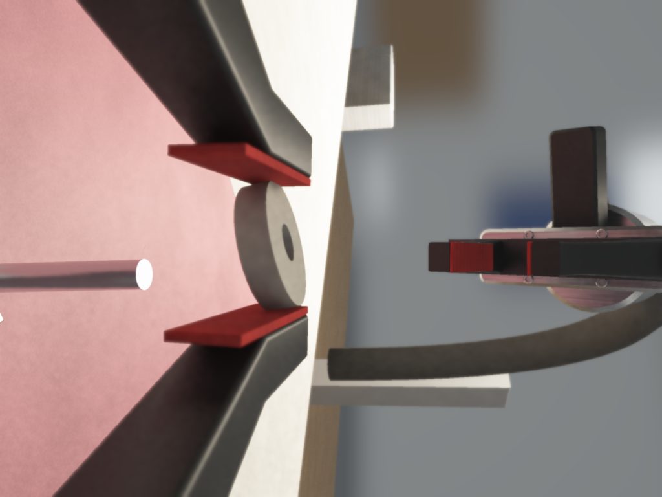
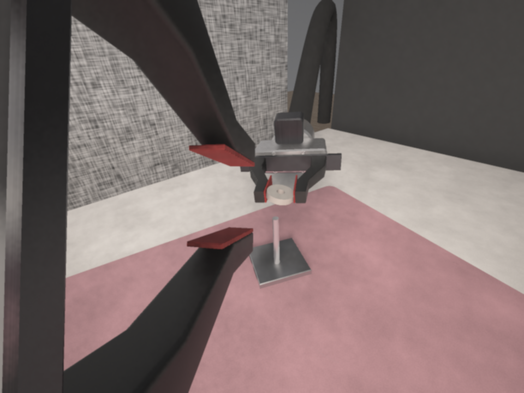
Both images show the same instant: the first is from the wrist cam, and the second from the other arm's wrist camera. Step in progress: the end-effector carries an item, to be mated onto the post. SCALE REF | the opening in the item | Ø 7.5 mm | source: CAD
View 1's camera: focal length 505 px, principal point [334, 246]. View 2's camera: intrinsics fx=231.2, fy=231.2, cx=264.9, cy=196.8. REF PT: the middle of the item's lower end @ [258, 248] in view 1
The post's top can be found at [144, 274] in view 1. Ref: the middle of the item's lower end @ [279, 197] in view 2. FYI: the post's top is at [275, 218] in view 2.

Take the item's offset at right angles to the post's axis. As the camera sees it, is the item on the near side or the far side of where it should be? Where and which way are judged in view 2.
the near side
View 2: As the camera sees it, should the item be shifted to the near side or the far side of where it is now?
the far side
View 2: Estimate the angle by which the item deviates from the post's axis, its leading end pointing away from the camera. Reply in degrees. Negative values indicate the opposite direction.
2
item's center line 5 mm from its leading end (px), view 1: [282, 243]
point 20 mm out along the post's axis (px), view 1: [239, 271]
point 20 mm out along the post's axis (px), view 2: [275, 200]
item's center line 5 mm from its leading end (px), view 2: [280, 192]
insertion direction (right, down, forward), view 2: [0.05, 0.85, 0.52]
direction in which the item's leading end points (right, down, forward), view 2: [-0.13, 0.82, 0.55]
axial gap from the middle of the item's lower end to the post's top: 24 mm
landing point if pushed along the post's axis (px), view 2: [280, 218]
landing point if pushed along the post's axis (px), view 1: [144, 252]
